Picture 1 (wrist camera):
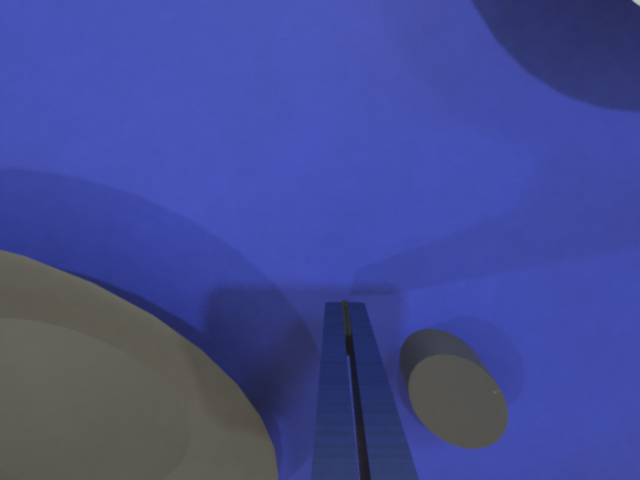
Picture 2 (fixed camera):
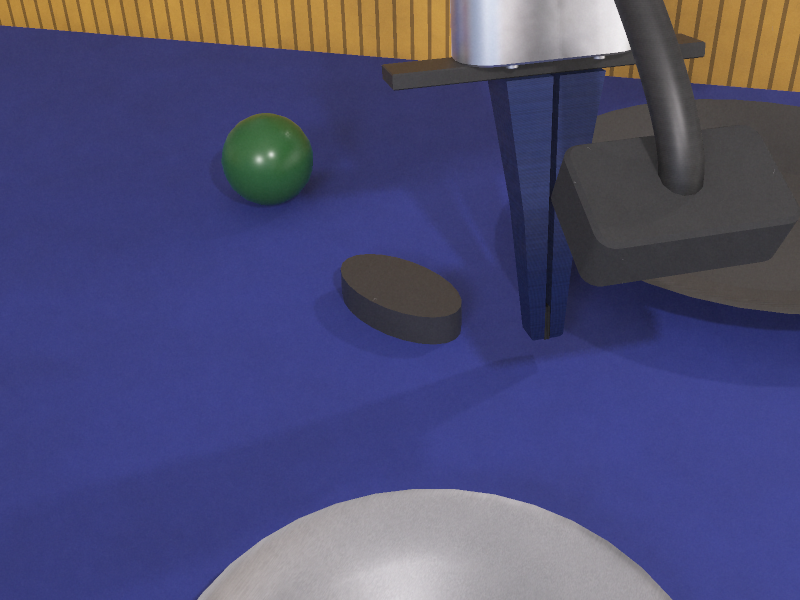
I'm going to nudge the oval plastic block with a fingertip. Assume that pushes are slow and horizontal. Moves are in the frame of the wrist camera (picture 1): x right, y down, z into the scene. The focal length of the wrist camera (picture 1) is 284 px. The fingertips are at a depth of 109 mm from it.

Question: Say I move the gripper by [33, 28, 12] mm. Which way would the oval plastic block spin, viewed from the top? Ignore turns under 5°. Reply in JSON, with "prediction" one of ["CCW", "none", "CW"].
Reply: {"prediction": "none"}
